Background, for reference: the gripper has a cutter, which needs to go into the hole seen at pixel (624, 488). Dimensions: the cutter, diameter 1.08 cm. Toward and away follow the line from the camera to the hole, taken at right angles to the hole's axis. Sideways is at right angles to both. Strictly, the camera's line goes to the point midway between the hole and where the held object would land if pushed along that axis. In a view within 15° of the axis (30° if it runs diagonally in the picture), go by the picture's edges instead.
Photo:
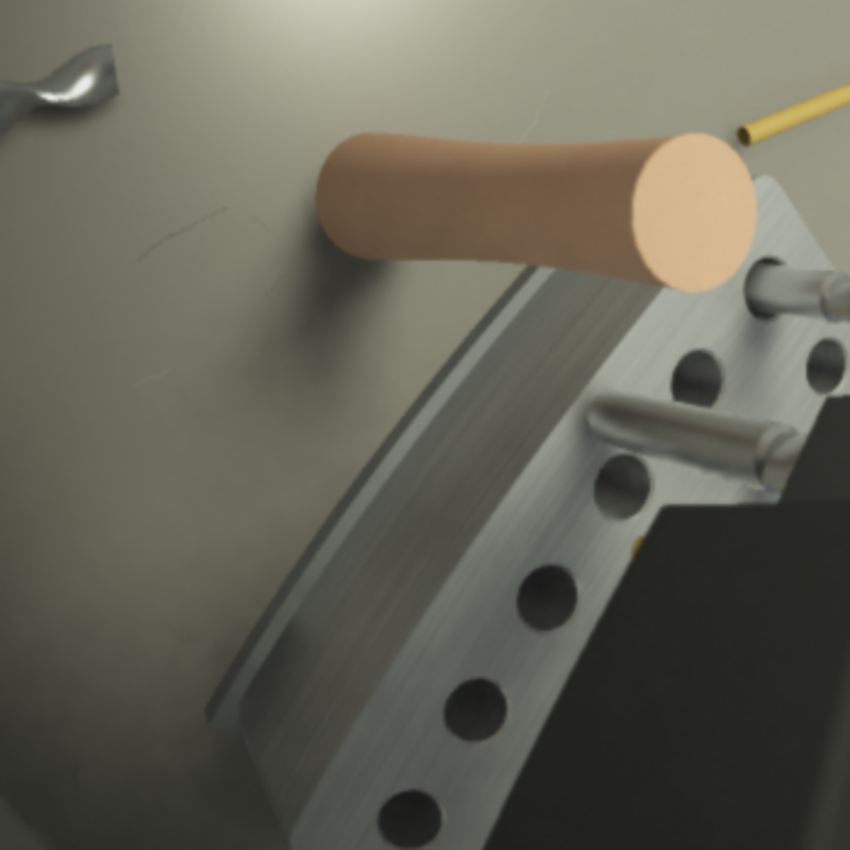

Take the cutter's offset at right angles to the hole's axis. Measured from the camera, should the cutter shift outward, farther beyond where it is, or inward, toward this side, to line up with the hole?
Outward
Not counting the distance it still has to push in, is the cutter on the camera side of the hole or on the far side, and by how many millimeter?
On the camera side, 10.7 mm.
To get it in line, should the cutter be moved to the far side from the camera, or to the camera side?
To the far side from the camera, 10.7 mm.
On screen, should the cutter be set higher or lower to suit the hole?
lower
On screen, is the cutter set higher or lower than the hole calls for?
higher
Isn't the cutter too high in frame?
Yes
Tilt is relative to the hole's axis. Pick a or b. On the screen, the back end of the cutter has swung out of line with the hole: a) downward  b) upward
b
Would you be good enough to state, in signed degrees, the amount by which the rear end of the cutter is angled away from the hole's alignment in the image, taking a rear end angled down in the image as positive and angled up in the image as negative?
-3°
